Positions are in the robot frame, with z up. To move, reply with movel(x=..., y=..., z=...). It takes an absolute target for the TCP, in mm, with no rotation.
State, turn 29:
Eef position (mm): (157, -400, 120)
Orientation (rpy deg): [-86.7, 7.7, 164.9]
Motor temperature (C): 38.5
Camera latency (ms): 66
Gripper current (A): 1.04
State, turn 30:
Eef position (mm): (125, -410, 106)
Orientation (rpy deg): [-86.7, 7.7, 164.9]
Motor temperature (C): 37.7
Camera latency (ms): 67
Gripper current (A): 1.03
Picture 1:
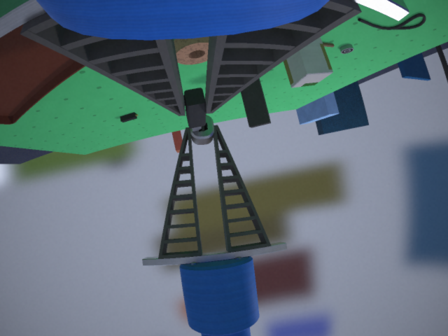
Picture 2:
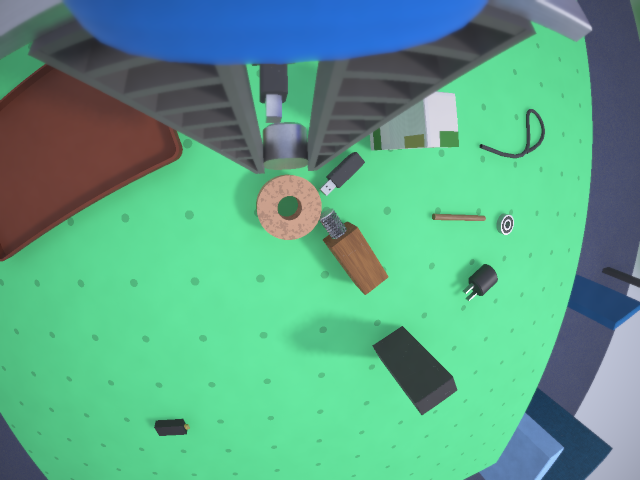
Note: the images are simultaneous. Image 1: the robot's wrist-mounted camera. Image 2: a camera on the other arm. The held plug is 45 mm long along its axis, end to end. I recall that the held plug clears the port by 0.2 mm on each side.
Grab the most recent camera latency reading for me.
67 ms
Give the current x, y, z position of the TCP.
(125, -410, 106)
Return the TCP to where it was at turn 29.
movel(x=157, y=-400, z=120)
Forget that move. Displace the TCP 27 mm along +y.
movel(x=125, y=-383, z=106)
